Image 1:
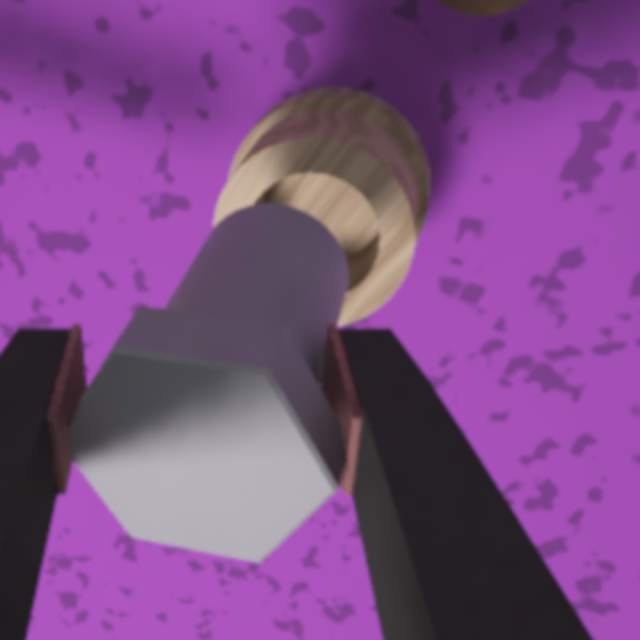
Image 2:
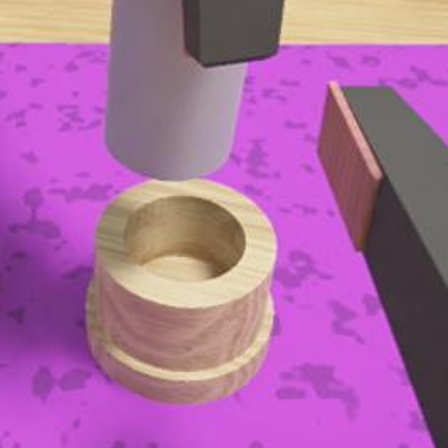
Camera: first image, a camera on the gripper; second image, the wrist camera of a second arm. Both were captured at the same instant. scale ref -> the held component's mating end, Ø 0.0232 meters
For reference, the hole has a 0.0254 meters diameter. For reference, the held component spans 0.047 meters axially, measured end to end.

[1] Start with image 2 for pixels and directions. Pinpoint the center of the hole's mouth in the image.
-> x=184, y=236
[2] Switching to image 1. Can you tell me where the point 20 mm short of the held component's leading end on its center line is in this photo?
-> x=246, y=335
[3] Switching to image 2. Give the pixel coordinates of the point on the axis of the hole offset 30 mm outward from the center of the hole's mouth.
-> x=194, y=119
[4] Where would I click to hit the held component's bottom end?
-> x=165, y=147
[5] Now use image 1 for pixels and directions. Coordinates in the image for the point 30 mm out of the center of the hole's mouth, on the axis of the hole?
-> x=283, y=314
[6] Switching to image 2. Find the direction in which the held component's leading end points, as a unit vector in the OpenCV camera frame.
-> [-0.06, 0.77, 0.63]
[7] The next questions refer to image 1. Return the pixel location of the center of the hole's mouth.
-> x=310, y=239
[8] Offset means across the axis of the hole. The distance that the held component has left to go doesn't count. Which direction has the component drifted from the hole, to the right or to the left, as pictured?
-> It has drifted to the left.
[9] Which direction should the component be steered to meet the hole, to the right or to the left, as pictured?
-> It should be steered to the right.
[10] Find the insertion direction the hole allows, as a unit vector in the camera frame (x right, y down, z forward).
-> [0.25, -0.54, 0.80]
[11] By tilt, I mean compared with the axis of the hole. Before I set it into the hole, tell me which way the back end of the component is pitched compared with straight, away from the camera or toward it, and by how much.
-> Away from the camera by 3.0°
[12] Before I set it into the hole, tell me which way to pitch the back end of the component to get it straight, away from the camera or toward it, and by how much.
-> Toward the camera by 3.0°
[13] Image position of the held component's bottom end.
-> x=275, y=268
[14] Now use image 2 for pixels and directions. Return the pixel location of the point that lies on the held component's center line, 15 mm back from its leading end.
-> x=174, y=78
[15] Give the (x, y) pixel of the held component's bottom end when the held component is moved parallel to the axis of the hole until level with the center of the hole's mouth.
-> x=159, y=248
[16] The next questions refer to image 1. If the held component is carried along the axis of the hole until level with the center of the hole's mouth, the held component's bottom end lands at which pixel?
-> x=301, y=207
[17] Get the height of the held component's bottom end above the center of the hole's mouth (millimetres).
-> 26.4
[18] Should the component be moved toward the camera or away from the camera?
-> away from the camera
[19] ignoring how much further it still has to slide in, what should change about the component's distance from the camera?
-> make it farther
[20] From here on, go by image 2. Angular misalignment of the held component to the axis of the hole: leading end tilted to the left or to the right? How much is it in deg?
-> 3.0° left
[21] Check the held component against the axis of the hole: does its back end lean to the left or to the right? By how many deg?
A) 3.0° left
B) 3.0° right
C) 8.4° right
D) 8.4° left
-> B
